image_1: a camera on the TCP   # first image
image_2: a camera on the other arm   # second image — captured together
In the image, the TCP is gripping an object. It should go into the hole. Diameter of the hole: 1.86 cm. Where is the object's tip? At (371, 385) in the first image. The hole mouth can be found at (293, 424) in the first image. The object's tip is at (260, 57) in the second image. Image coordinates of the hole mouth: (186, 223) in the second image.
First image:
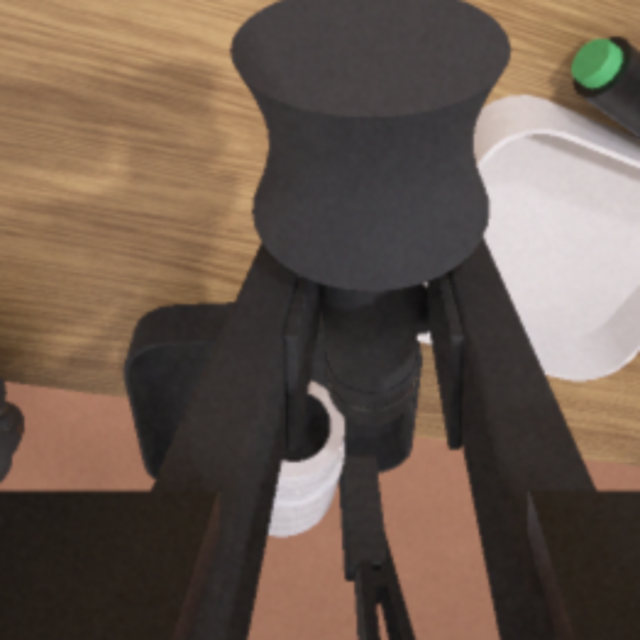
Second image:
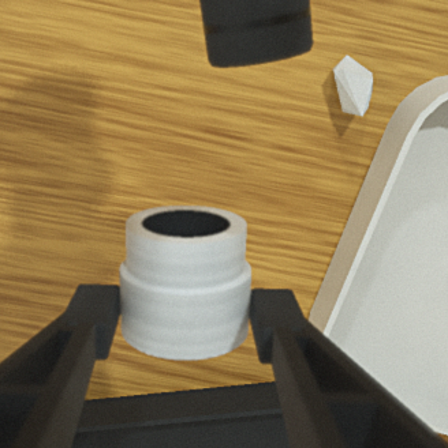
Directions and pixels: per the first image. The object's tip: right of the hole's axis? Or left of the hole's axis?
right
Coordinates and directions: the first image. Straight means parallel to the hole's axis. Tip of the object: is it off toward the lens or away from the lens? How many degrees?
Away from the lens, 3°
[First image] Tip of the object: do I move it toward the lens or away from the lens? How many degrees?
Toward the lens, 3°
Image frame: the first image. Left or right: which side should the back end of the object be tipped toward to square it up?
Right
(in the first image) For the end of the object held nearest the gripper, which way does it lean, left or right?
left
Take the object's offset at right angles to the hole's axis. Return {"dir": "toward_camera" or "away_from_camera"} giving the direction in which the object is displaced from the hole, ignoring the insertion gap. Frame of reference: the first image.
{"dir": "toward_camera"}
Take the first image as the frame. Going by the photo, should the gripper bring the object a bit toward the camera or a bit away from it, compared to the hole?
A bit away from the camera, 8.6 mm.
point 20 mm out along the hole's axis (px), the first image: (303, 373)
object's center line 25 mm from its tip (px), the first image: (371, 305)
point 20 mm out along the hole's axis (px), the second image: (187, 125)
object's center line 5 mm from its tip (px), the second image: (257, 26)
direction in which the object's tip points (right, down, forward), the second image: [0.17, 0.88, 0.44]
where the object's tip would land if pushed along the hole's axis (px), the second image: (250, 243)
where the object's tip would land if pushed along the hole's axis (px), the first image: (346, 474)
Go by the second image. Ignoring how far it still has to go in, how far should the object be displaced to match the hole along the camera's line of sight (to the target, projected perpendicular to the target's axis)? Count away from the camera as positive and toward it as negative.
+11.5 mm
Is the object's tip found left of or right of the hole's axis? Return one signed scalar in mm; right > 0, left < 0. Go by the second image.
13.0
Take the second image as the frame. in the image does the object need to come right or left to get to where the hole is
left
